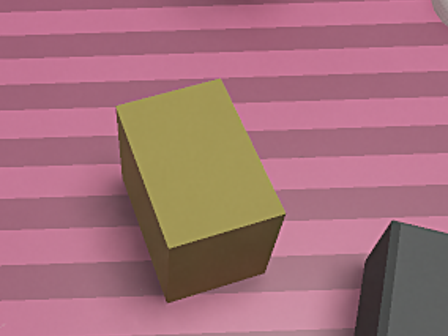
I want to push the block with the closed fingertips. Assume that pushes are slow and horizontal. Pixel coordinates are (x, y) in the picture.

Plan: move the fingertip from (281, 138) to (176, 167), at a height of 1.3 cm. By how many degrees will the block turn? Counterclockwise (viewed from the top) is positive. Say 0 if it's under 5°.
46
